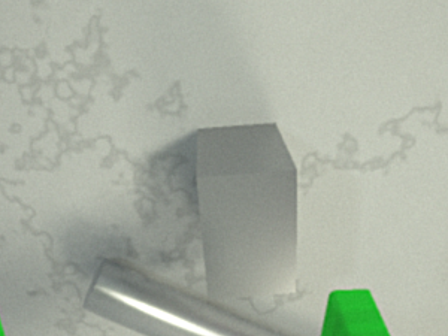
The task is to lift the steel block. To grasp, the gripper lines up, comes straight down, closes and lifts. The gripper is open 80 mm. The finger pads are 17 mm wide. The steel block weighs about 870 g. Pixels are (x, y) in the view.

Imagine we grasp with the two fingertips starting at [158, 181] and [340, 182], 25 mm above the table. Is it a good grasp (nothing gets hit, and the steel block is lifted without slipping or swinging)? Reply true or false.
true
